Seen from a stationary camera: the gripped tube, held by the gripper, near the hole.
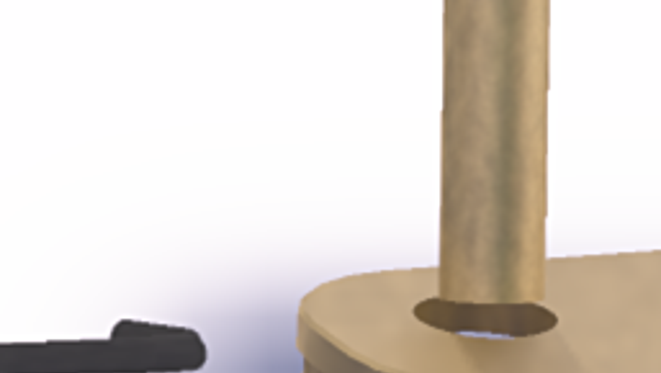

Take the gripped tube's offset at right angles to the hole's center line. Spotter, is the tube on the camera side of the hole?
No
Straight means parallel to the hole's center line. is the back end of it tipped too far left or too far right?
left
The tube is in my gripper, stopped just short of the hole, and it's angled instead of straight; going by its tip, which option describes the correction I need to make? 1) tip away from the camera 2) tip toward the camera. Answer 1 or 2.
1
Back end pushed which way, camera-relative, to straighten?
Toward the camera.
